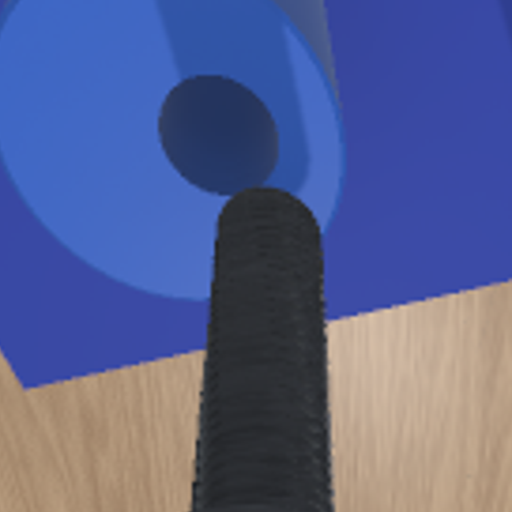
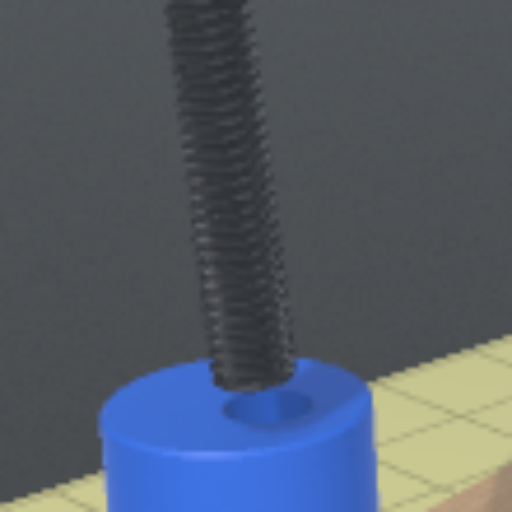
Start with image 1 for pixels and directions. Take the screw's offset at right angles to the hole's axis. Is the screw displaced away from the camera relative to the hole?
Yes
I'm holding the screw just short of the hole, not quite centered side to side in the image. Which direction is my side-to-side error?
Rightward.
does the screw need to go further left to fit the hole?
yes
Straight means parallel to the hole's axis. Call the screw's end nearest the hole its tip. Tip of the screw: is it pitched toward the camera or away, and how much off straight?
Toward, 3°
